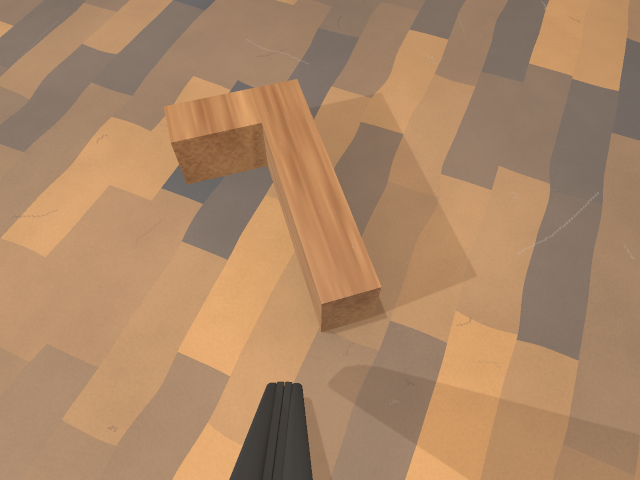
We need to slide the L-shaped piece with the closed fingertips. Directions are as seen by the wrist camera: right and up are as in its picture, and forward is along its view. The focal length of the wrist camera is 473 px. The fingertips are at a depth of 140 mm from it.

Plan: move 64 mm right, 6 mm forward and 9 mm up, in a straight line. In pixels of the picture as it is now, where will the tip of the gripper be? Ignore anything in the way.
(494, 353)

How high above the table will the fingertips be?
14 mm

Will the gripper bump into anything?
No
